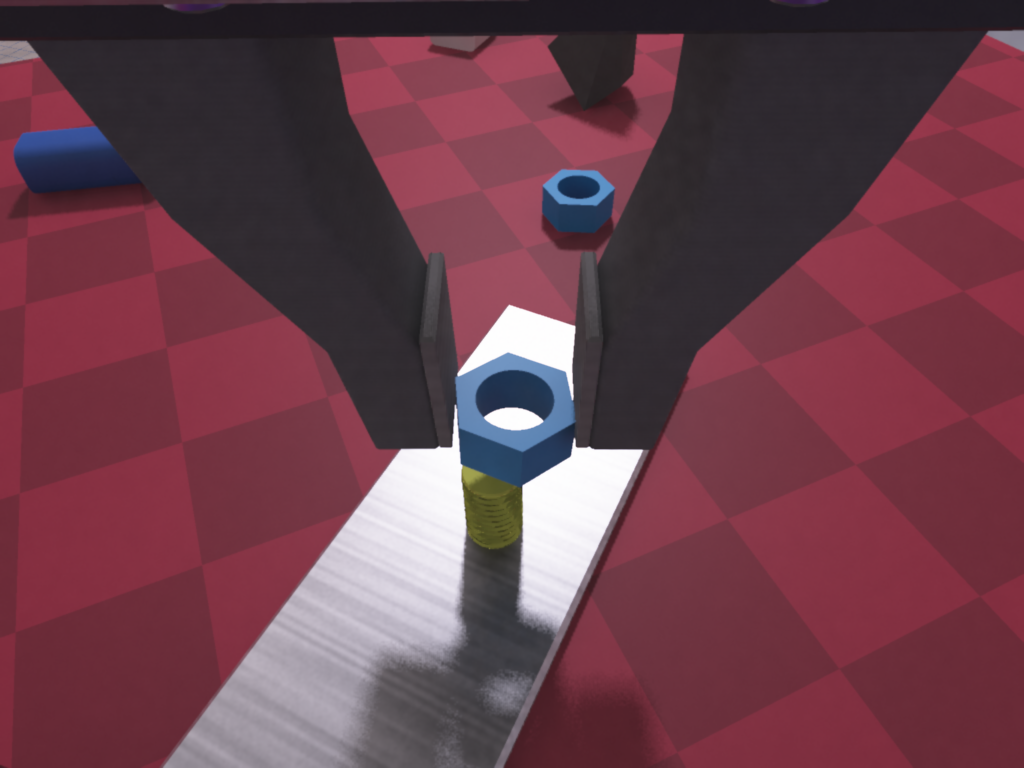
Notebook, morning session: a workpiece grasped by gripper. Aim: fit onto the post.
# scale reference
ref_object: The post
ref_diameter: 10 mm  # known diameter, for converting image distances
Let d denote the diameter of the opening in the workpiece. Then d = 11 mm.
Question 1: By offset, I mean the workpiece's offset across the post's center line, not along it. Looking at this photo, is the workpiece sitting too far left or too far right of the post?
It's sitting too far right.
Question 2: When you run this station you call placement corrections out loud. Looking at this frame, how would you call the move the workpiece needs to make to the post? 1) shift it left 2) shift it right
1
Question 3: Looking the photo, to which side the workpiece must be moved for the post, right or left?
Left
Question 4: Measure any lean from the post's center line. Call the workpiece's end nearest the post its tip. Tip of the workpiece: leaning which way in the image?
Left
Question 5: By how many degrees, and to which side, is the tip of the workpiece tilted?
3° to the left
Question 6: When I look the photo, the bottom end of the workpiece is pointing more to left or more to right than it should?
left
